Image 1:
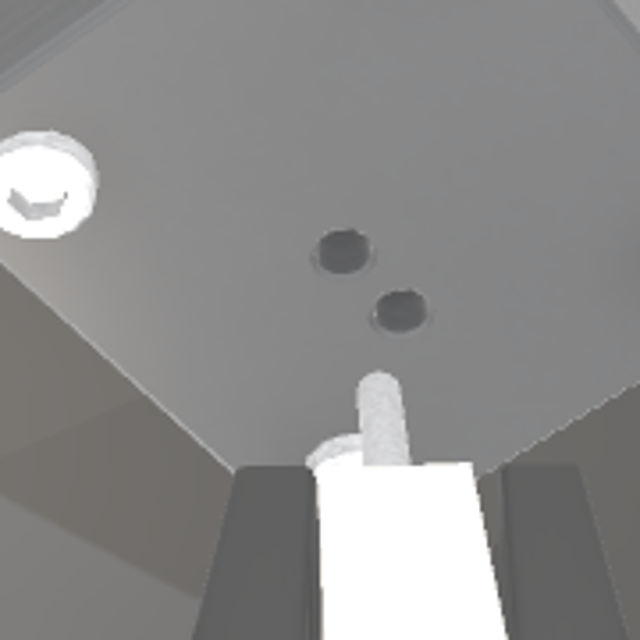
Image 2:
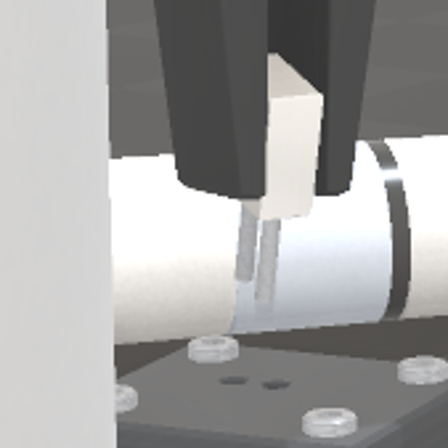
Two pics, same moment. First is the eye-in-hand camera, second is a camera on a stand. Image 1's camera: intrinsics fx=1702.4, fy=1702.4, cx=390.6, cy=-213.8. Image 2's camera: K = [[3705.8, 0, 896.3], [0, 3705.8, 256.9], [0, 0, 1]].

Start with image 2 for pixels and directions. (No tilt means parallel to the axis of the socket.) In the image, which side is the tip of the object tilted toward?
Left
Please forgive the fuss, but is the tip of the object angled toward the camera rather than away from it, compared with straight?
No
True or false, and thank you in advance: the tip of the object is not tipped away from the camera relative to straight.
False
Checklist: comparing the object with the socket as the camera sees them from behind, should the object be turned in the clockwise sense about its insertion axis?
No
